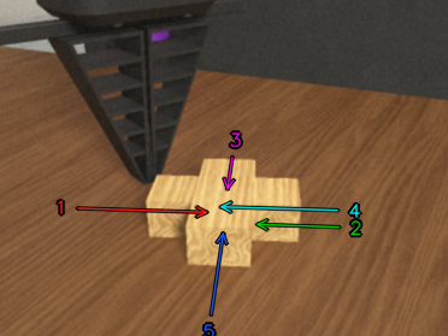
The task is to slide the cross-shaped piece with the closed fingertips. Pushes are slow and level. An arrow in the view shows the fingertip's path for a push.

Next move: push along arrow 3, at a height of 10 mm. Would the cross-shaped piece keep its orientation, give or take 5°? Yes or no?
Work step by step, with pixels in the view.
The push goes from [232, 157] to [227, 188].
In the view, it goes mostly down.
The center of mass is at [224, 207].
The push's line passes through the center of mass.
Pushing down, through the center of mass, slides it with almost no turn.
Answer: Yes
